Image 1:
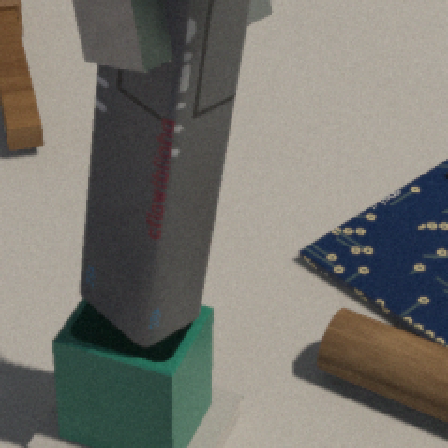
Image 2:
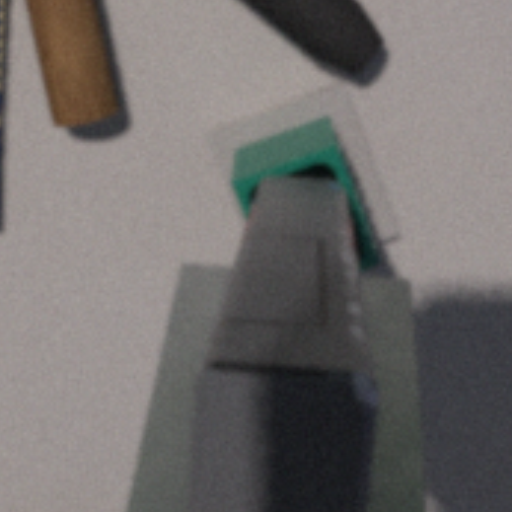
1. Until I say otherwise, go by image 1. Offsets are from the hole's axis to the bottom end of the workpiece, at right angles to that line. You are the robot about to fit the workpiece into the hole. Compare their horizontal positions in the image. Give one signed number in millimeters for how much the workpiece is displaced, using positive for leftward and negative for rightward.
-0.9 mm
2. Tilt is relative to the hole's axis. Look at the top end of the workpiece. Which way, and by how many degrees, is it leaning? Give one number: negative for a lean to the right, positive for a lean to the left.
-6°
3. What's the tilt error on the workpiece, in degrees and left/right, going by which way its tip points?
6° left
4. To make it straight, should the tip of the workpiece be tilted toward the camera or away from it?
The tip should be tilted 3° toward the camera.
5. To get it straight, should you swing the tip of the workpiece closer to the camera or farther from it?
closer
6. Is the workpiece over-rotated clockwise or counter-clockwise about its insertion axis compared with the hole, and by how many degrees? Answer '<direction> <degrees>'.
clockwise 24
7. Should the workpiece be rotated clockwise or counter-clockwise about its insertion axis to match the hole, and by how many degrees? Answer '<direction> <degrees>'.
counter-clockwise 24
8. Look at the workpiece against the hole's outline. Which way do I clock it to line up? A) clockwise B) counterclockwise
B
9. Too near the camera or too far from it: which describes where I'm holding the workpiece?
Too far from it.
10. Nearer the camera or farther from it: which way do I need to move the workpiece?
Nearer the camera.
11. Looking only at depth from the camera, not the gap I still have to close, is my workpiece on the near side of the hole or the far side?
It's on the far side.
